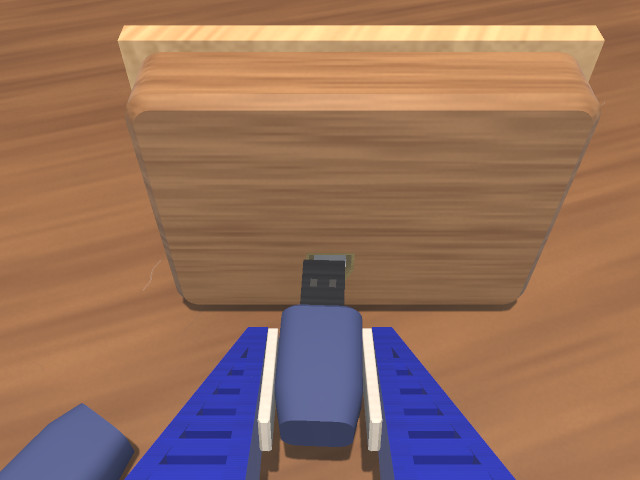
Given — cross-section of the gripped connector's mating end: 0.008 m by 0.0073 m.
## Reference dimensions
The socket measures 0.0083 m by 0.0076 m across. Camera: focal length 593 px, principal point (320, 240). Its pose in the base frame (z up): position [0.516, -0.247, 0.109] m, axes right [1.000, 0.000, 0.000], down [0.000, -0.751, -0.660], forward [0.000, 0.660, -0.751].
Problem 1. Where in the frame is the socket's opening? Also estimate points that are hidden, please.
(330, 266)
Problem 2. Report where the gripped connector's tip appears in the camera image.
(324, 271)
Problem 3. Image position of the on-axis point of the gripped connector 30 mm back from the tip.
(317, 415)
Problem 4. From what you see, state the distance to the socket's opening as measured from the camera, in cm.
11.8 cm
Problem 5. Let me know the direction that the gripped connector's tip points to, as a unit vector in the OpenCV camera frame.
[0.04, -0.75, 0.66]
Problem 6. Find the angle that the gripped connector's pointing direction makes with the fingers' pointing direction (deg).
18°
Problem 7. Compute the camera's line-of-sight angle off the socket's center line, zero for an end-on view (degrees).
51°
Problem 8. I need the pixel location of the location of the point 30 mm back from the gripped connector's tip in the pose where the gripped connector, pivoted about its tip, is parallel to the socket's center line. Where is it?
(325, 416)
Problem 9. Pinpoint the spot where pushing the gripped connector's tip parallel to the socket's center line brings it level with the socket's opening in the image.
(324, 265)
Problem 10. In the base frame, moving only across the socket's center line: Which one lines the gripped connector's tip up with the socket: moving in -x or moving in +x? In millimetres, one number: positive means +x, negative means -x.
1.2
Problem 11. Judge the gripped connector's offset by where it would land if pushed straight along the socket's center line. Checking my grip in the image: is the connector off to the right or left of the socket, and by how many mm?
Left, 1.2 mm
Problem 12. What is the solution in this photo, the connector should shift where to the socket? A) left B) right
B
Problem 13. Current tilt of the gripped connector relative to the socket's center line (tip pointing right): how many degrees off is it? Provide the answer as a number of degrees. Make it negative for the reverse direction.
2
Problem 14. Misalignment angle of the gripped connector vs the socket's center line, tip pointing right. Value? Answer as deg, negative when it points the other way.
2
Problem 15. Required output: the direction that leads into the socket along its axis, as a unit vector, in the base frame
[0.00, 1.00, 0.00]
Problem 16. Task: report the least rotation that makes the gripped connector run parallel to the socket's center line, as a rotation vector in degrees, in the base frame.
[0, 0, 2]
